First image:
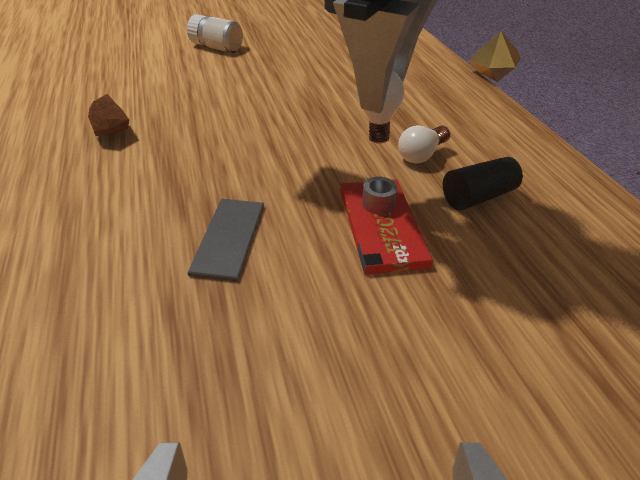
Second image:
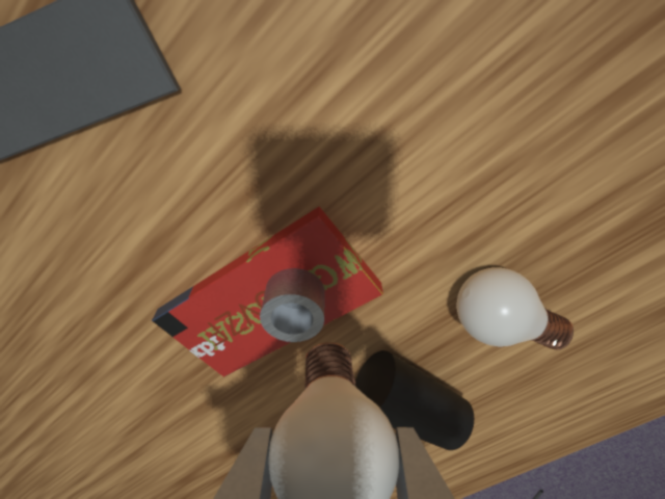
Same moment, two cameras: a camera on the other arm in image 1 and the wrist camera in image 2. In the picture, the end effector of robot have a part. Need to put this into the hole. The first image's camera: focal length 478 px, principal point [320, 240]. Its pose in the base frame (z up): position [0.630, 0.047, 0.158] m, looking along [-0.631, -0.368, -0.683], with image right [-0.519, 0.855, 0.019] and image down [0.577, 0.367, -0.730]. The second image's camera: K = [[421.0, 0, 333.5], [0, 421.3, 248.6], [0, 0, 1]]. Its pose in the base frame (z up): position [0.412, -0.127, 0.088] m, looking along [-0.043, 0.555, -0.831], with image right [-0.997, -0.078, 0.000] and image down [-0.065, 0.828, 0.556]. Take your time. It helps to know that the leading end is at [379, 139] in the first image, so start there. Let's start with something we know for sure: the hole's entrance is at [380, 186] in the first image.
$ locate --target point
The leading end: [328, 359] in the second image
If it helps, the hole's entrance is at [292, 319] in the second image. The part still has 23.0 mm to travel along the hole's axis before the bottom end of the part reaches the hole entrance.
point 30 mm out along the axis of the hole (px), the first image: [386, 141]
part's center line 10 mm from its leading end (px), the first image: [379, 122]
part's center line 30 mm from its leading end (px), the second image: [334, 469]
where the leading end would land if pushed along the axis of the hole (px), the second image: [329, 299]
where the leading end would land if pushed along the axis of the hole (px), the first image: [375, 172]
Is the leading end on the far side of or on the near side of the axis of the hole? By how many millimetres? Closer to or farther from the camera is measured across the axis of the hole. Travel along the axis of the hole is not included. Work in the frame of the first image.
far side, 13.3 mm
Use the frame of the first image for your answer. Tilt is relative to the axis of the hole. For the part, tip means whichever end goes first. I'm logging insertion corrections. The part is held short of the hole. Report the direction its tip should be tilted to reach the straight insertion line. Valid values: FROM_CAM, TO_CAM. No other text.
FROM_CAM
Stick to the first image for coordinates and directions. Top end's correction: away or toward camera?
toward
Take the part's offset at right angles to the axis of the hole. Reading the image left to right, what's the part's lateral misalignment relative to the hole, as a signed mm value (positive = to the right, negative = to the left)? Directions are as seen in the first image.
-4.1 mm
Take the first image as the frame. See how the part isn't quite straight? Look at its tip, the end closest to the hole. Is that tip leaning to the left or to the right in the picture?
Right
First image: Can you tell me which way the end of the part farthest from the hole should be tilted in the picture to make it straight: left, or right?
Right
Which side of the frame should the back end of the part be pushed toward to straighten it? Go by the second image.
Left
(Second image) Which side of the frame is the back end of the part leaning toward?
Right
